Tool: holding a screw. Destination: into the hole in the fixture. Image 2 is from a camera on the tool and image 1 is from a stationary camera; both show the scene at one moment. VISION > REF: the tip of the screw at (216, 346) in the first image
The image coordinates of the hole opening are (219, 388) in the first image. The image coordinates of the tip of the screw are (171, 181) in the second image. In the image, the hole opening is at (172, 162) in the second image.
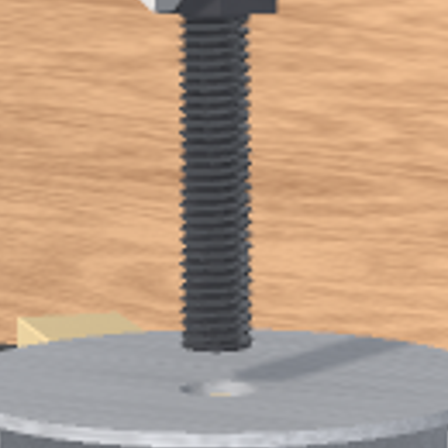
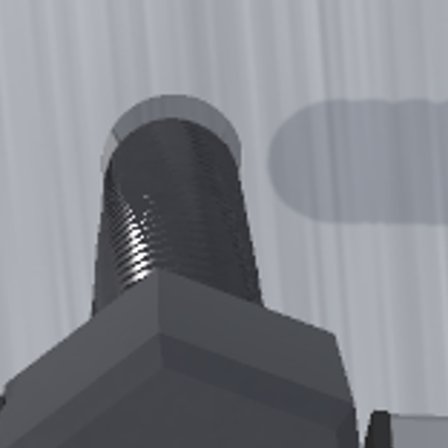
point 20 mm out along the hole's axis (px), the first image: (218, 267)
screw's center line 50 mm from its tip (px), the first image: (215, 37)
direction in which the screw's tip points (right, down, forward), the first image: [-0.01, 0.98, 0.18]
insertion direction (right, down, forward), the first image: [-0.01, 0.98, 0.18]
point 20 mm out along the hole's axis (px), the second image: (176, 230)
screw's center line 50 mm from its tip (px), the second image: (182, 417)
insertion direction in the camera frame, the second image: [-0.08, -0.14, 0.99]
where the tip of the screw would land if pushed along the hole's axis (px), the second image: (170, 160)
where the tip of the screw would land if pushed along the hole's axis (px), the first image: (217, 388)
